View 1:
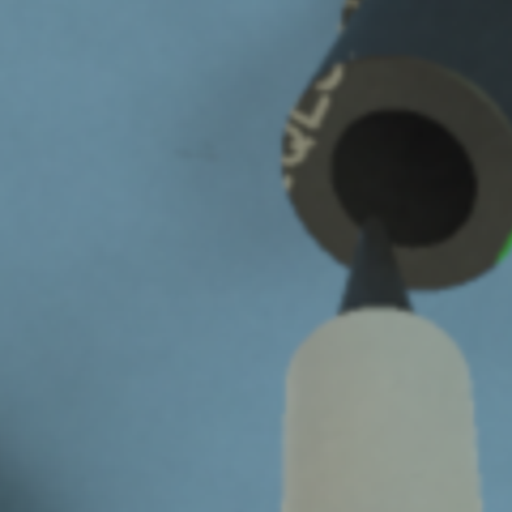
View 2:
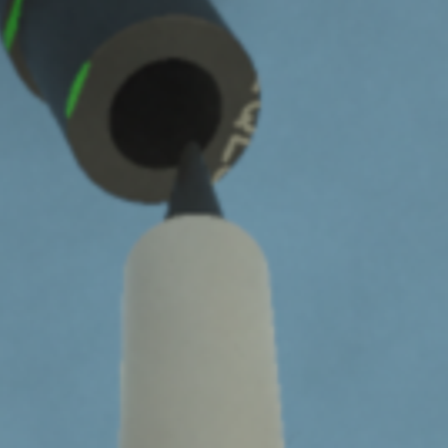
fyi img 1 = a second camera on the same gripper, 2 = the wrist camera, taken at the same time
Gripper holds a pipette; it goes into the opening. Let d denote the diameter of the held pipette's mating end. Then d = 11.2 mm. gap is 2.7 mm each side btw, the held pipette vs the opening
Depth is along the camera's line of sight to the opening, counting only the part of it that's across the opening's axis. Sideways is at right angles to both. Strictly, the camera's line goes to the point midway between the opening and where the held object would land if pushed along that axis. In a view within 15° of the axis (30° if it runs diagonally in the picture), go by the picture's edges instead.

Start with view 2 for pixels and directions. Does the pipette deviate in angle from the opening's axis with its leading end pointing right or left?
right
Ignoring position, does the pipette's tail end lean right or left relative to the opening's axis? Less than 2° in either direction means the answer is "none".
left
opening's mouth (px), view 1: x=403, y=180
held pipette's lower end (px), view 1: x=373, y=225
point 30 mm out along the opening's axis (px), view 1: x=326, y=325
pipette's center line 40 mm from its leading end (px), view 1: x=380, y=445
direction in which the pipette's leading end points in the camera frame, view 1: [-0.04, -0.68, 0.73]
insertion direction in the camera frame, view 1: [0.24, -0.67, 0.71]
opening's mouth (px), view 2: x=166, y=115
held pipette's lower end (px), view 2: x=192, y=149
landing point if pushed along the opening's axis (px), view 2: x=170, y=114
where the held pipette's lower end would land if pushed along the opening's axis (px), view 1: x=397, y=179
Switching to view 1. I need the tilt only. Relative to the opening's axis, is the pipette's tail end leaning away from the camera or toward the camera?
toward
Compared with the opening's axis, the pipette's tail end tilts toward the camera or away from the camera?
toward
